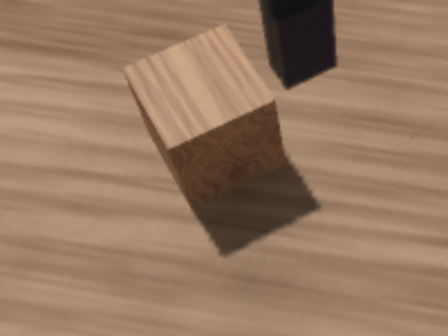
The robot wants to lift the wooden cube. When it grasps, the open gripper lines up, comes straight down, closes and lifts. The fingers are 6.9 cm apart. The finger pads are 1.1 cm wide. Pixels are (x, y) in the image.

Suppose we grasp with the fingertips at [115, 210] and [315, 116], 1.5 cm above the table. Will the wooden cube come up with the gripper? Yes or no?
Yes
